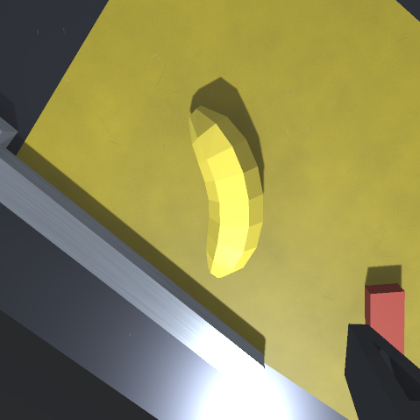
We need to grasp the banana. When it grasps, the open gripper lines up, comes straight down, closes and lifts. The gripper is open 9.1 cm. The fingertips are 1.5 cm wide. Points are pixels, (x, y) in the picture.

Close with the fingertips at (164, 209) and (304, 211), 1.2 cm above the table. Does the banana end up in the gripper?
Yes
